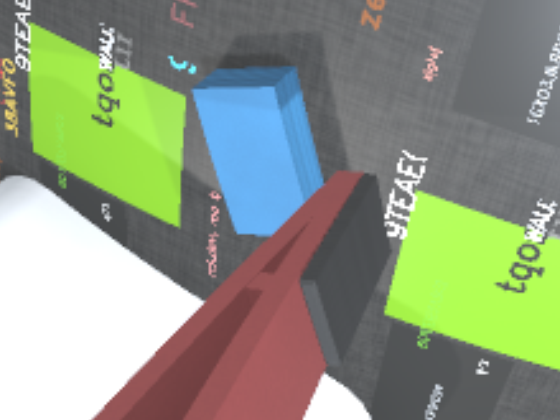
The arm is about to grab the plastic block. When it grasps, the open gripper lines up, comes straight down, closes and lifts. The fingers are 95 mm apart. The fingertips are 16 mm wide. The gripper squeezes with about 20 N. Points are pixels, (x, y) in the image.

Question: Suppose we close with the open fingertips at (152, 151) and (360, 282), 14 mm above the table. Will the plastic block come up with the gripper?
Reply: No
